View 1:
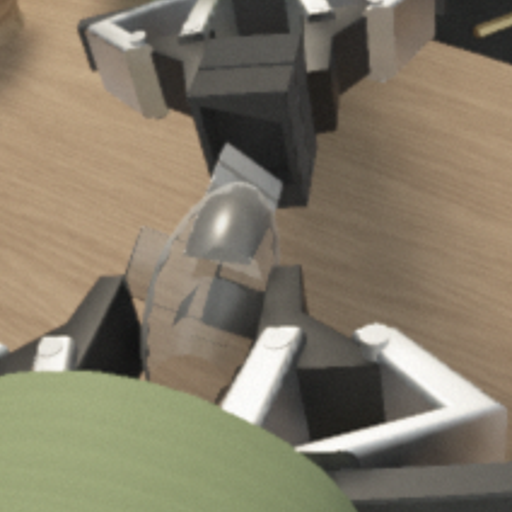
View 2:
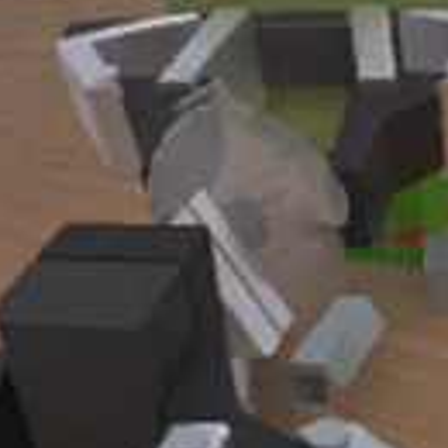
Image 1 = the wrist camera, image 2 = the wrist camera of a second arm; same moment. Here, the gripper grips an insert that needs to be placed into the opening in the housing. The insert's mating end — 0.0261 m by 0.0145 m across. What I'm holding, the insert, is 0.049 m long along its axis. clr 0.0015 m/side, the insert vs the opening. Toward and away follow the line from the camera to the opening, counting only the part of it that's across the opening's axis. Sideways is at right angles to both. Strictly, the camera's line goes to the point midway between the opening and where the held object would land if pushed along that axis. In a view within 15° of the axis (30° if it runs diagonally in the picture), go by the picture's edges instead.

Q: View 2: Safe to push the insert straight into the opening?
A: Not yet. Swing the insert's back end 2° to the left, pivoting on its tip. Roll it 29° anticlockwise, as seen from its back end. Shift the insert 2.2 mm to the left and 1.4 mm nearer to the camera. Then guide it straight in.
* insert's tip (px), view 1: (240, 192)
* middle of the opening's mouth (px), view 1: (249, 156)
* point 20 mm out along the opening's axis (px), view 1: (233, 221)
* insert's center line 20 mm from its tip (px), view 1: (219, 263)
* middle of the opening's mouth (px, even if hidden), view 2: (157, 327)
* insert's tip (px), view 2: (186, 309)
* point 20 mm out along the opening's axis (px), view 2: (201, 259)
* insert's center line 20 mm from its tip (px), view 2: (232, 245)
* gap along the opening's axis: 9.0 mm
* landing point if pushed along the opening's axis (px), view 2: (166, 342)
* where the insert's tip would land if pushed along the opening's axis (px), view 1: (247, 164)
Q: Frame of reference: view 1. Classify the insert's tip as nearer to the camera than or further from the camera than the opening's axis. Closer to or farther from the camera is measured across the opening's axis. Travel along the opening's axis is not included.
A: further
